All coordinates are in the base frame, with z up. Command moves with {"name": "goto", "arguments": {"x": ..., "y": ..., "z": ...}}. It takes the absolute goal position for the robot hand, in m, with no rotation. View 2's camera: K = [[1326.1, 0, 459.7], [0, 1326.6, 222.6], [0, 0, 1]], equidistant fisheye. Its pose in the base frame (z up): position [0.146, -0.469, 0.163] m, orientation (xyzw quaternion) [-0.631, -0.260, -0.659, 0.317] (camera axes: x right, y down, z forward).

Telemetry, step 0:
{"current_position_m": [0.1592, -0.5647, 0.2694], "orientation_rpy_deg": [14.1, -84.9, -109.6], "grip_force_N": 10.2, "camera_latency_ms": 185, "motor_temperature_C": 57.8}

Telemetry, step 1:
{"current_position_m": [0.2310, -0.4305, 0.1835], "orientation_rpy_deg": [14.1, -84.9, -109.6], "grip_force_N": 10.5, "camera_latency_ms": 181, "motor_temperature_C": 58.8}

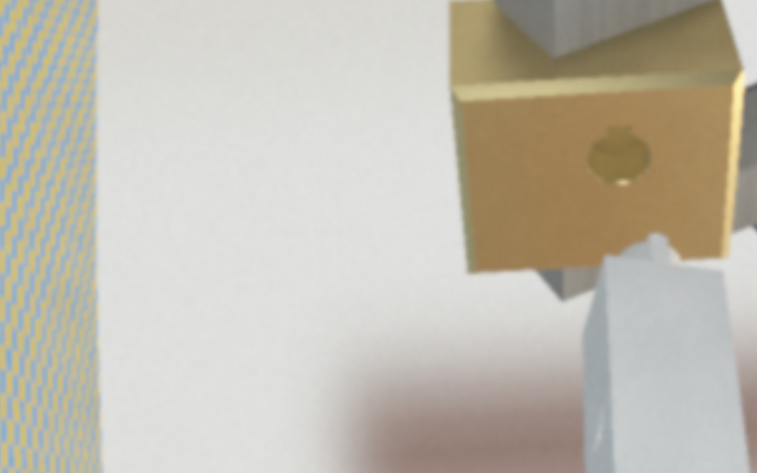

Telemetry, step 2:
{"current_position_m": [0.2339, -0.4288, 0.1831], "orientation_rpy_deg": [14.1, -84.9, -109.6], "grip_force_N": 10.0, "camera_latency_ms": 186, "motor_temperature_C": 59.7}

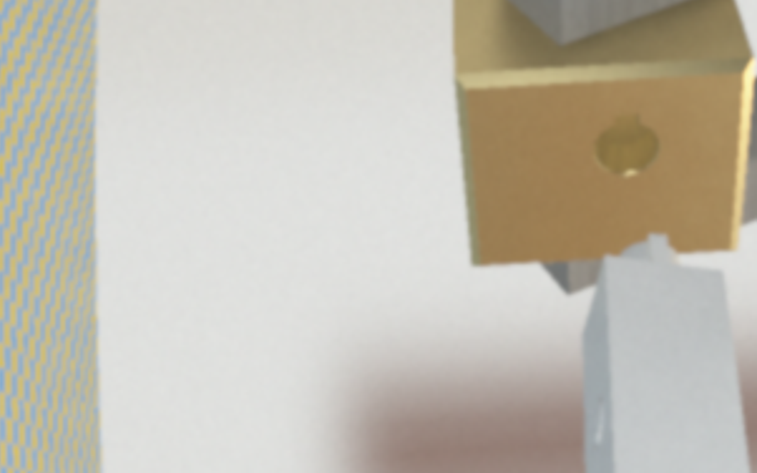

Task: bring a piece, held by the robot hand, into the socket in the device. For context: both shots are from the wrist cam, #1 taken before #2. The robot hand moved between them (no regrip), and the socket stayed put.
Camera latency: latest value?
186 ms
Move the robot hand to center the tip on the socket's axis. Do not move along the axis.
{"name": "goto", "arguments": {"x": 0.2375, "y": -0.4288, "z": 0.1836}}
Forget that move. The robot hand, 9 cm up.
{"name": "goto", "arguments": {"x": 0.2339, "y": -0.4288, "z": 0.2731}}
